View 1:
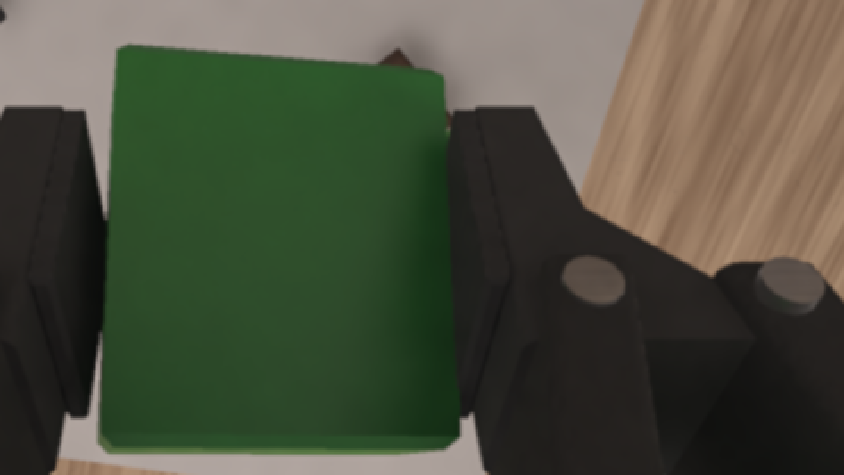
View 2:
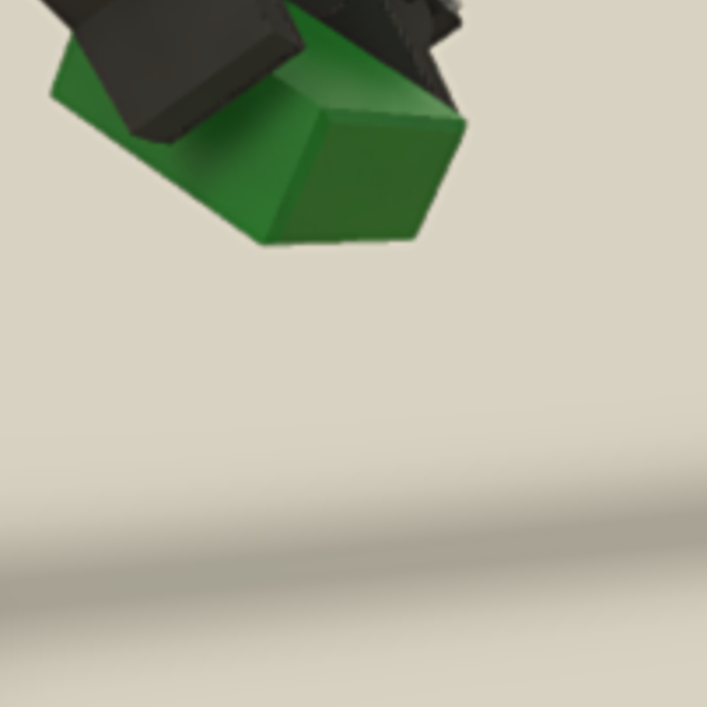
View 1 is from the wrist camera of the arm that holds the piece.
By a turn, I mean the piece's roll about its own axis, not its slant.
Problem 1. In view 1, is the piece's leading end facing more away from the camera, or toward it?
away
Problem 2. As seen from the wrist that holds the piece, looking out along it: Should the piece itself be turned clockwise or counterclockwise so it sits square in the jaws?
counterclockwise
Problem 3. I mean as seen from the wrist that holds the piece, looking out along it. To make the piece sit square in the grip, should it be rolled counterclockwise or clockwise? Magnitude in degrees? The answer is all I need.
counterclockwise, 11 deg
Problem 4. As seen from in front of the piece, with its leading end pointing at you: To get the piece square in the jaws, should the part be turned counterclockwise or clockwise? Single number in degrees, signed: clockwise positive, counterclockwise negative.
11
